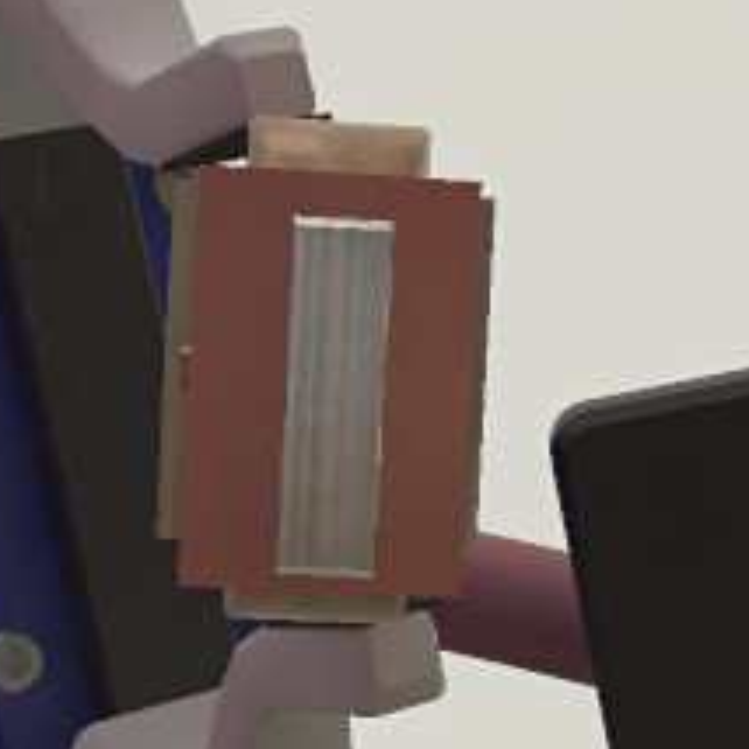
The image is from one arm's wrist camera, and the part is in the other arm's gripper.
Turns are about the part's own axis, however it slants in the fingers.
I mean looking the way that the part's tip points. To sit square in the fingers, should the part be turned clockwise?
Yes
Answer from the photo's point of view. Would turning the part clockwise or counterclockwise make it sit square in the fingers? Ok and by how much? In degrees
Counterclockwise, 16 degrees
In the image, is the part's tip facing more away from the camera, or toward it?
Toward
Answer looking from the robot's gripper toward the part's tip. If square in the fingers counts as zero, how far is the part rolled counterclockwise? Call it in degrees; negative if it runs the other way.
16
